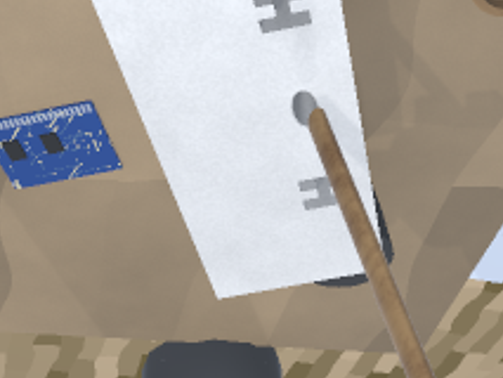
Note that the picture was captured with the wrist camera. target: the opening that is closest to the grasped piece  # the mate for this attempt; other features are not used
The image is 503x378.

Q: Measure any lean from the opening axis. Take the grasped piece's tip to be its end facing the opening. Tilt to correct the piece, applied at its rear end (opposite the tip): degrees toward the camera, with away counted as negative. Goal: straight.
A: 10.8°
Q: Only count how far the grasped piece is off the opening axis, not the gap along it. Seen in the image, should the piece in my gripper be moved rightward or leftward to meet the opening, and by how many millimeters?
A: Leftward, 2 mm
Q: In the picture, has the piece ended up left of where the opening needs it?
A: No
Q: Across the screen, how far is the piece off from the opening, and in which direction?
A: 2 mm to the right
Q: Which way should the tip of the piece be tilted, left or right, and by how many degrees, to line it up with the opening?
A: Right, 10.3 degrees
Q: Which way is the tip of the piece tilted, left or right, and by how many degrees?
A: Left, 10.3 degrees
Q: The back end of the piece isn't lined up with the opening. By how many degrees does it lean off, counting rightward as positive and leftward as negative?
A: +10.3°
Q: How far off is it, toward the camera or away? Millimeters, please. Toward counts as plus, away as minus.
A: +3 mm
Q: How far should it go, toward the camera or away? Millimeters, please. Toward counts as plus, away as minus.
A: -3 mm
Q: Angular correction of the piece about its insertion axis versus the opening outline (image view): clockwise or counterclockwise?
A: counterclockwise
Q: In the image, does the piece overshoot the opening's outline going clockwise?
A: Yes.
